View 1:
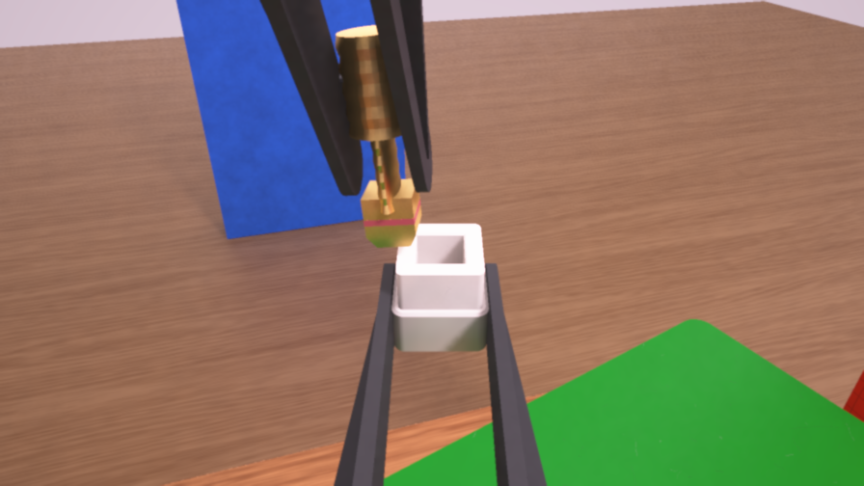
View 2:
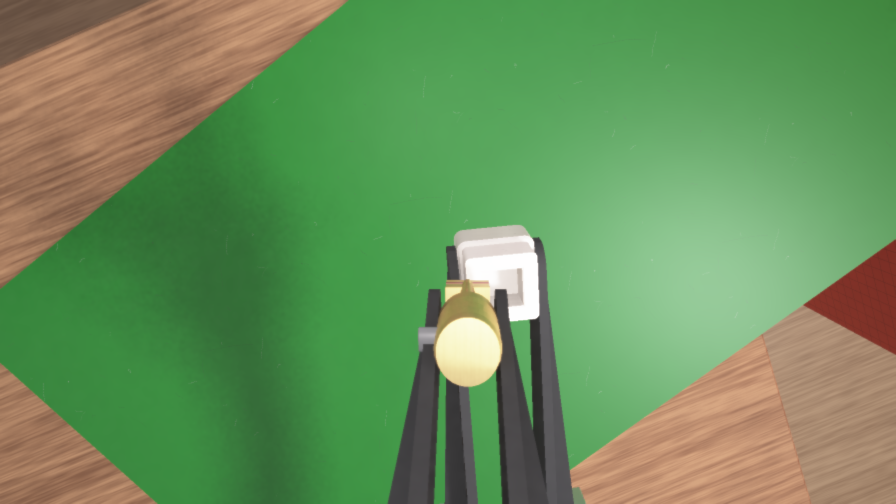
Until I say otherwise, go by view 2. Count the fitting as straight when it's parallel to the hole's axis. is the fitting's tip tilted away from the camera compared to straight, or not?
yes
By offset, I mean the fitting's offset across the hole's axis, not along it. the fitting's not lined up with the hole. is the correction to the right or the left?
to the right
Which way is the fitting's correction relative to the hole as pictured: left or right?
Right
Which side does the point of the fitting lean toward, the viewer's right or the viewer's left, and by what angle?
The viewer's right, 2.7°
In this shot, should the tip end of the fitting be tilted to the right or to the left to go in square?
It should be tilted to the left.
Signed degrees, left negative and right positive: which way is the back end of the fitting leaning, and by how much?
-2.7°
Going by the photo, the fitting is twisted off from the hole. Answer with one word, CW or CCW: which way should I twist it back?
CCW
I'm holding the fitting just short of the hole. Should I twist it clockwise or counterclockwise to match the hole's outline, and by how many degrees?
Counterclockwise, 4.4 degrees.
